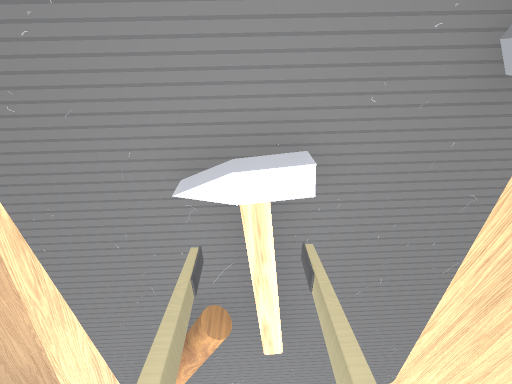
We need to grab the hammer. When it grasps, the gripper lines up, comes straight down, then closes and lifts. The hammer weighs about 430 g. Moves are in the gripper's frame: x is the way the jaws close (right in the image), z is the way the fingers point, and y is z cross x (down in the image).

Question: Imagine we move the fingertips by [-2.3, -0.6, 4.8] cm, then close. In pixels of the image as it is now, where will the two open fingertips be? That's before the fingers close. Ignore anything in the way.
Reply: [182, 204] and [260, 202]

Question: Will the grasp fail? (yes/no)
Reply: yes
